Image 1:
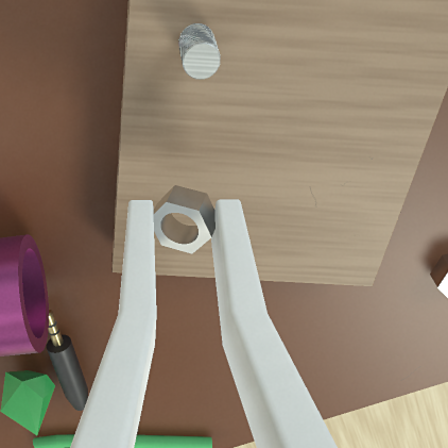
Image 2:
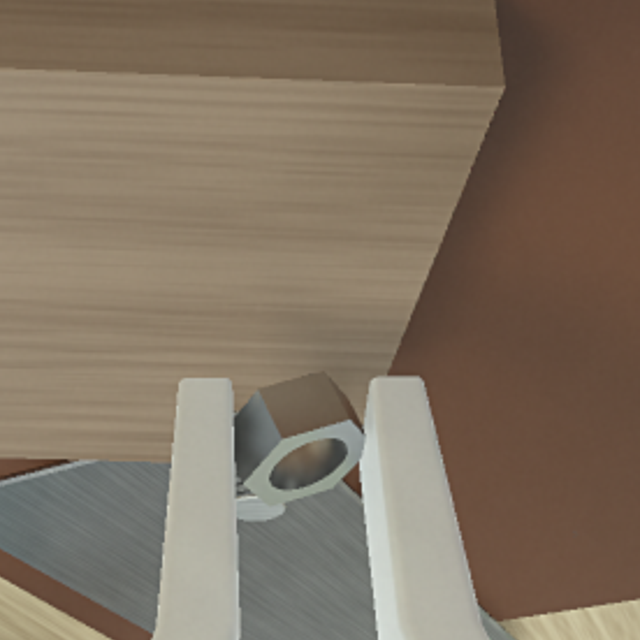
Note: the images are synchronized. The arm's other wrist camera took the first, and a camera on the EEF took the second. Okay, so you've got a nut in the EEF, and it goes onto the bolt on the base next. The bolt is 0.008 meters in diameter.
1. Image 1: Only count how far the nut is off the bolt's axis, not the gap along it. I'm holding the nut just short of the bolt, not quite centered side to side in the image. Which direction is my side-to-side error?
Leftward.
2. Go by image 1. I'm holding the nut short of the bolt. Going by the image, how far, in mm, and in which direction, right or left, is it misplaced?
8.5 mm, left
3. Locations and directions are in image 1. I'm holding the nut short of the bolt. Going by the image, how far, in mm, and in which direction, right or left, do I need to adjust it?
8.5 mm, right
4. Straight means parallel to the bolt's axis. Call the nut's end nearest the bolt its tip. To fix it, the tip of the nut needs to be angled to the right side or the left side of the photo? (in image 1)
It needs to be angled to the left side.
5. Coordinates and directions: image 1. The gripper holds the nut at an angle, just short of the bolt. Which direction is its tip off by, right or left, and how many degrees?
Right, 21 degrees
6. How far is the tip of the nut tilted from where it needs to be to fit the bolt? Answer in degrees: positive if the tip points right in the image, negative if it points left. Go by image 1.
+21°
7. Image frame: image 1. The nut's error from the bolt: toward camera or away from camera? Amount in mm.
Away from camera, 32.3 mm.
